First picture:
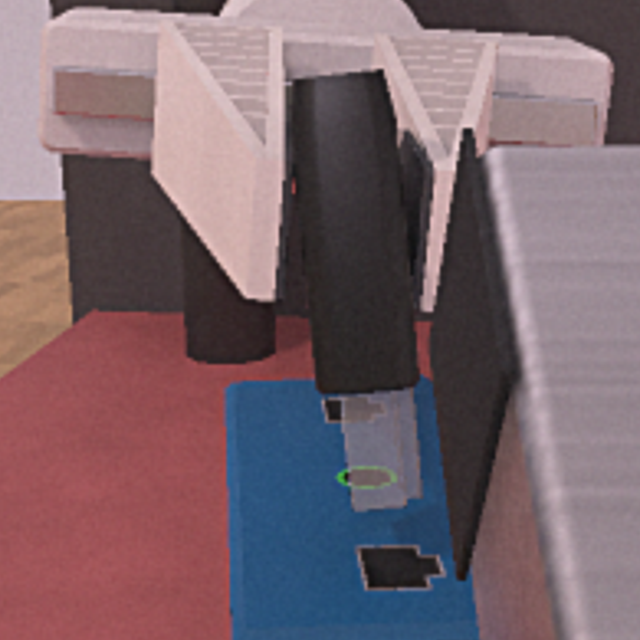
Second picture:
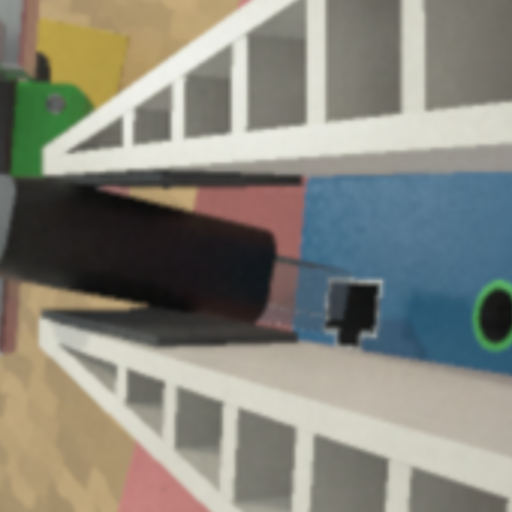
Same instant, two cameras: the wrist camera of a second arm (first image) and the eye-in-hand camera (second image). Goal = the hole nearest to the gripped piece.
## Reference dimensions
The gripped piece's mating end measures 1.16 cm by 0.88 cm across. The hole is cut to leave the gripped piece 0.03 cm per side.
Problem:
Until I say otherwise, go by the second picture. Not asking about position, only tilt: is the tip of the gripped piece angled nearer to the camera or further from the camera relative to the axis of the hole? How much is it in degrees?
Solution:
Further, 6°
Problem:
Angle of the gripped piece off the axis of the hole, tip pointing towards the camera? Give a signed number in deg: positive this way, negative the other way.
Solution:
-6
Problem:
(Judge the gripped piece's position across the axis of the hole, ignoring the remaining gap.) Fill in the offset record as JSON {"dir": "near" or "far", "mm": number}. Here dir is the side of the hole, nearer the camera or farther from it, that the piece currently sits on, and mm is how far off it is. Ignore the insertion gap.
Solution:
{"dir": "near", "mm": 3}
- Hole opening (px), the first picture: (392, 567)
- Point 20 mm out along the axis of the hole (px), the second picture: (237, 294)
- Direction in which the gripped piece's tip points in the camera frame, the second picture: [0.88, 0.20, 0.43]
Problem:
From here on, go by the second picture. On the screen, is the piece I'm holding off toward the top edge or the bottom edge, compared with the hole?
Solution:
top
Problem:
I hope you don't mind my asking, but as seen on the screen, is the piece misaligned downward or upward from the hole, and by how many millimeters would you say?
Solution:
Upward, 2 mm
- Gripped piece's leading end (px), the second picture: (320, 292)
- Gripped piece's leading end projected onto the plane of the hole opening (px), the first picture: (378, 557)
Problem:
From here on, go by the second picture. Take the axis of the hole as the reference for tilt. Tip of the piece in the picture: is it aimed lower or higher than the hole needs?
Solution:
lower
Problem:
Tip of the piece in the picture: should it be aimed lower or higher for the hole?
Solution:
higher
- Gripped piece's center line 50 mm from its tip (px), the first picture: (339, 98)
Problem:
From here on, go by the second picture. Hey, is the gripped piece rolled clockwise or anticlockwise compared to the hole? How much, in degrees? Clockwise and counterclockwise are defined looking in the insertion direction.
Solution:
Clockwise, 2°
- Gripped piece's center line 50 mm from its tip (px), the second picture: (6, 224)
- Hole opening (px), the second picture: (352, 306)
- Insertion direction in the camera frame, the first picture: [0.05, 0.96, 0.27]
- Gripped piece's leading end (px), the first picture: (377, 497)
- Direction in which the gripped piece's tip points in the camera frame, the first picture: [0.11, 0.98, 0.15]
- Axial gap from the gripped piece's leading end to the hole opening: 8 mm
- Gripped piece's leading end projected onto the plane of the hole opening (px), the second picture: (365, 297)
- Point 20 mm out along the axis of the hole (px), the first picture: (390, 416)
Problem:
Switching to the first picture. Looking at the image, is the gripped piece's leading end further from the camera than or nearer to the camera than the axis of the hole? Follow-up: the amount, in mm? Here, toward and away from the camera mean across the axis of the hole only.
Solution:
Further, 3 mm
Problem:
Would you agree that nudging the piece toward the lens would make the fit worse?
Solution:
No
